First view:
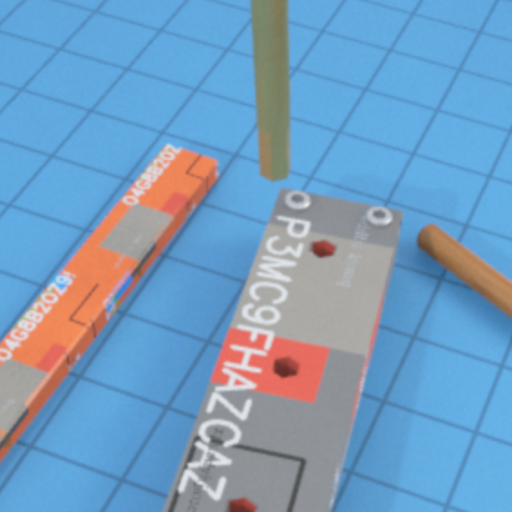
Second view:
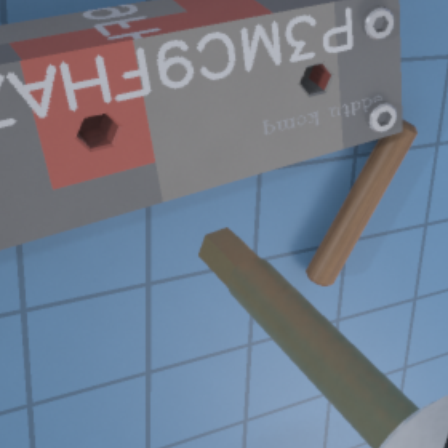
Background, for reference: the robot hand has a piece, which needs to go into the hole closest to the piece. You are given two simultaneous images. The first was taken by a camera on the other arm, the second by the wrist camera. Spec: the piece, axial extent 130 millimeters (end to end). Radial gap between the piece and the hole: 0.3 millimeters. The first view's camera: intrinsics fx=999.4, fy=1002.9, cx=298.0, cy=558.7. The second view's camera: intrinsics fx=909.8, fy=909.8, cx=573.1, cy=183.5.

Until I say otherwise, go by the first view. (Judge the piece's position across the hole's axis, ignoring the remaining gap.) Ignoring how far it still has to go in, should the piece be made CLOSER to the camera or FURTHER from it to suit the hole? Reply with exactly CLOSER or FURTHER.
CLOSER
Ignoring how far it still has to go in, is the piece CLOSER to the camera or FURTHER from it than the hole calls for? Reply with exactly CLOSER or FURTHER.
FURTHER
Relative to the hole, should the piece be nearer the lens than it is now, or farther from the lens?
Nearer
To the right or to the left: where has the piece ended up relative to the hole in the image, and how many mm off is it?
To the left, 4.0 mm
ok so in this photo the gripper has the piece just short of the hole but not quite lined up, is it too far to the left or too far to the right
too far to the left
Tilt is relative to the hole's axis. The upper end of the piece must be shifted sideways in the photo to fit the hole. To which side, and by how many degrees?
Right, 4°
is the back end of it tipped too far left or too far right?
left
